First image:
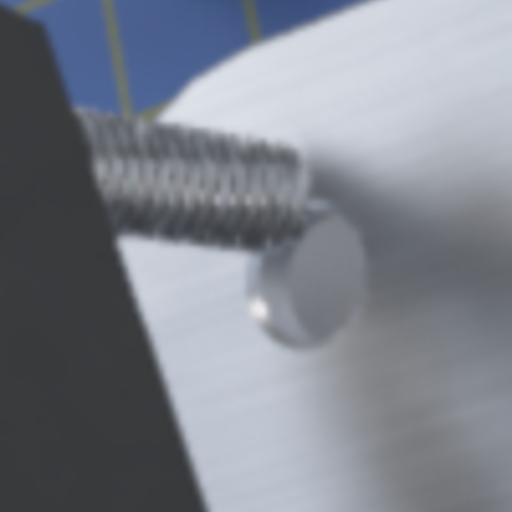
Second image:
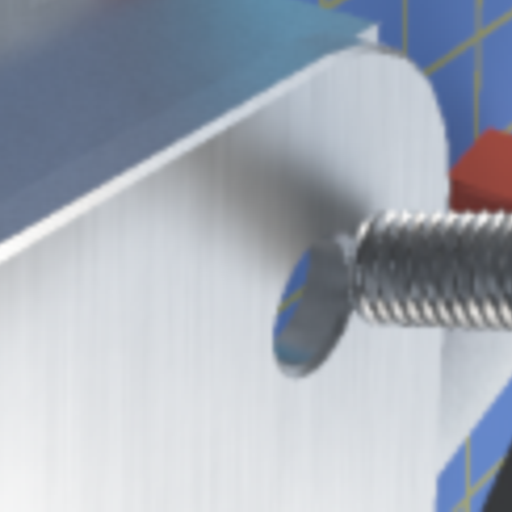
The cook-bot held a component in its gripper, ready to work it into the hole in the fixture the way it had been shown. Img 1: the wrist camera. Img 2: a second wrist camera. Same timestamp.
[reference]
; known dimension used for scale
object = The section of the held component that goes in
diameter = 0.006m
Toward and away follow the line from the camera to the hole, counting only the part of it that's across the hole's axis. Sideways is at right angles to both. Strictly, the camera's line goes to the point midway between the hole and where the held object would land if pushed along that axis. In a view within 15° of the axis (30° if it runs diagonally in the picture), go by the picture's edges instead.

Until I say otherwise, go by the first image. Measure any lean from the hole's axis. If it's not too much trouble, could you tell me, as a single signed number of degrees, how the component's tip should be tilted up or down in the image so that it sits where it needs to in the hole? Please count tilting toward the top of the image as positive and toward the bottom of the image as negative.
-3°
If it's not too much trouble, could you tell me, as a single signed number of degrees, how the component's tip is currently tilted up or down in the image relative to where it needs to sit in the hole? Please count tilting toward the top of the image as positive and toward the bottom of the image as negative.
+3°
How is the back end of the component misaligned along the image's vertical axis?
Tilted down
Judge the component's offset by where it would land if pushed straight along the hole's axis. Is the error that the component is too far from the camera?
Yes
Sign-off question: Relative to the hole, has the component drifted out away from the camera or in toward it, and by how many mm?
Out away from the camera, 2 mm
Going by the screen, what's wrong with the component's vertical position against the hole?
It's high
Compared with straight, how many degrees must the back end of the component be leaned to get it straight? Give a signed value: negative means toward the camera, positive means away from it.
-15°
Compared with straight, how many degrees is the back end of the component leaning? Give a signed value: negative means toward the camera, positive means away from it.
+15°
